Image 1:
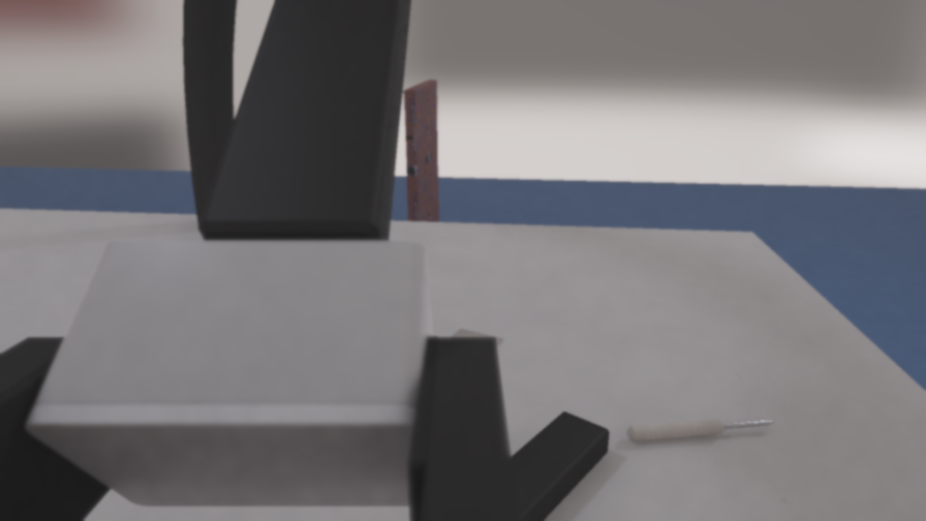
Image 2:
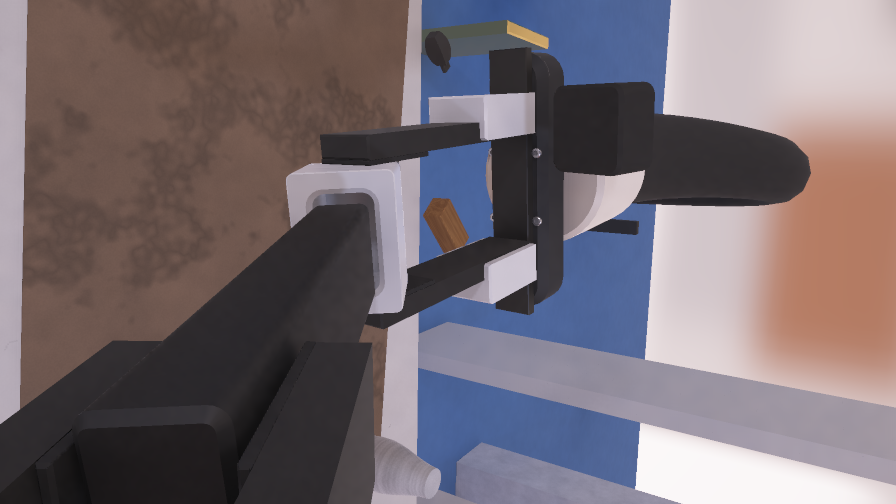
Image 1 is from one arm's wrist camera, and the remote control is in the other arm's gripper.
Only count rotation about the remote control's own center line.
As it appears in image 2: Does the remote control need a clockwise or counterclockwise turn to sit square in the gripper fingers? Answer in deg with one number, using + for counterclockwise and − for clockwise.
-3
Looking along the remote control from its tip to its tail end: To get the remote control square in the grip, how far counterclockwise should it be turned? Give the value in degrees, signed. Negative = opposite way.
3
